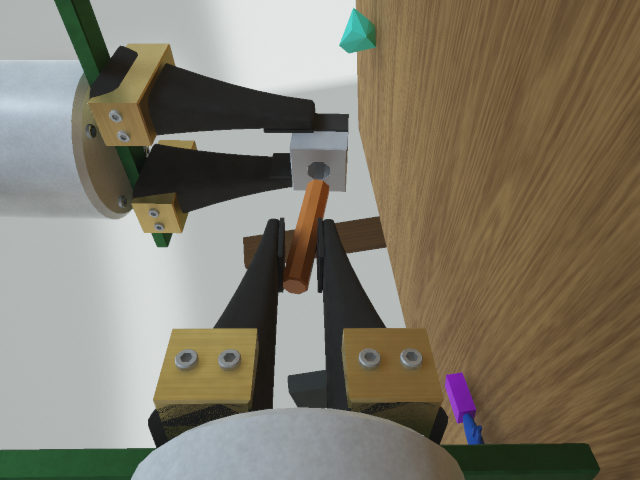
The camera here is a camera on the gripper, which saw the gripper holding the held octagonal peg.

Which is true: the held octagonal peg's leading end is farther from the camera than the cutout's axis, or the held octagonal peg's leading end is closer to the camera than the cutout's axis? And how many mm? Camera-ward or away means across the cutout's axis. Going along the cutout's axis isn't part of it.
1 mm farther

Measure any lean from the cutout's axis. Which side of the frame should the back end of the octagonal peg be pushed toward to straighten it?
Right

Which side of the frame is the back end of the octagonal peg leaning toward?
Left

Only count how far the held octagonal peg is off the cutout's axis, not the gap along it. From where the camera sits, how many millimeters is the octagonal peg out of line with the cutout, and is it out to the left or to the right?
1 mm, to the right

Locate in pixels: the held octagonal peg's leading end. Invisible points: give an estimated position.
(318, 187)

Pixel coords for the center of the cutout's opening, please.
(318, 171)

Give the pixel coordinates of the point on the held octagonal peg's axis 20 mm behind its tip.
(309, 226)

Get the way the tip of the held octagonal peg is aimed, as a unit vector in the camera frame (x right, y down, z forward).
[0.16, -0.73, 0.67]

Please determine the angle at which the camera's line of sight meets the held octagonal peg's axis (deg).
42

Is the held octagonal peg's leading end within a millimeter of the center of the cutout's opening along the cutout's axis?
No

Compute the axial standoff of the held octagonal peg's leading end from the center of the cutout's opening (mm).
8

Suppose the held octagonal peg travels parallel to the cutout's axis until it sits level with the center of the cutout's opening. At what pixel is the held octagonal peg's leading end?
(320, 172)

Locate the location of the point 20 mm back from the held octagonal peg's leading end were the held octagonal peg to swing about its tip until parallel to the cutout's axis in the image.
(314, 227)
